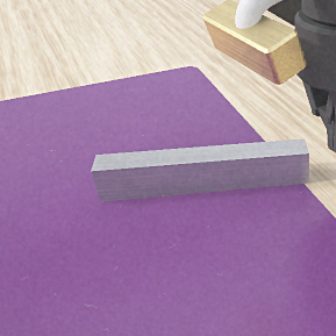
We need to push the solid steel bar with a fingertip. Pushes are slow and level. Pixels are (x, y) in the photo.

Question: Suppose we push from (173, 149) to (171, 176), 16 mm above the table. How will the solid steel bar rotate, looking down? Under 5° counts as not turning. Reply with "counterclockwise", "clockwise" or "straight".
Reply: counterclockwise
